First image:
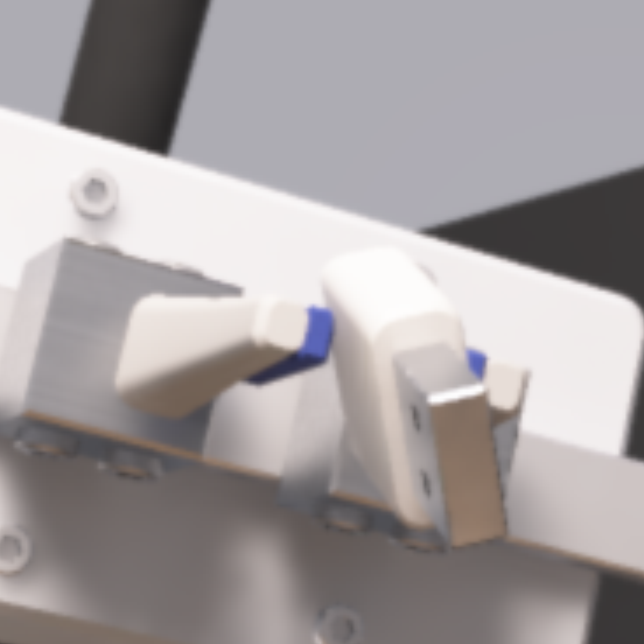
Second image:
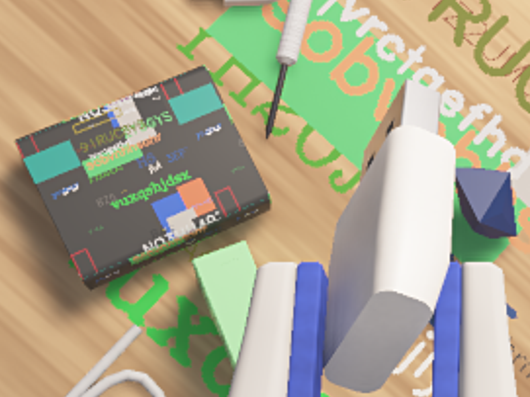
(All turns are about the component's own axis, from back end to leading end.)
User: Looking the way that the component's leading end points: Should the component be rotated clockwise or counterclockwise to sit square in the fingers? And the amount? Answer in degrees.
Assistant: 29° counterclockwise
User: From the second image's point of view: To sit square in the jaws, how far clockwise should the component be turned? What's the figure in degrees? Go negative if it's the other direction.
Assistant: -29
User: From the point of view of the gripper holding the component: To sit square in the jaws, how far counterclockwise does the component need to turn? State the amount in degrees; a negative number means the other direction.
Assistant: +29
